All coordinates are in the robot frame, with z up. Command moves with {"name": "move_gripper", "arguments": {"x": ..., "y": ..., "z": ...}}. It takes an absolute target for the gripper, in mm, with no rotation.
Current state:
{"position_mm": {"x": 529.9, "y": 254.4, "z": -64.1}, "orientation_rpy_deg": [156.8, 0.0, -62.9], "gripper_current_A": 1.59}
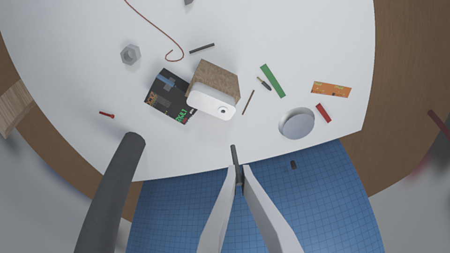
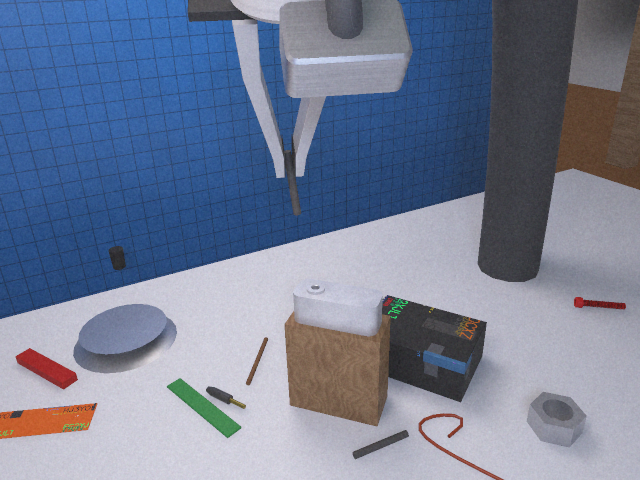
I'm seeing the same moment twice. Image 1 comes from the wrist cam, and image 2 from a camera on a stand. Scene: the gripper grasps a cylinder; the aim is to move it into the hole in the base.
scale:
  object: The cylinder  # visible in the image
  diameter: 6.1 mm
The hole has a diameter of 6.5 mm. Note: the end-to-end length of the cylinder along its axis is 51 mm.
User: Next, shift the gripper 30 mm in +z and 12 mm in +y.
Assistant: {"name": "move_gripper", "arguments": {"x": 529.9, "y": 266.4, "z": -34.1}}
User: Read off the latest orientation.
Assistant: [156.8, 0.0, -62.9]
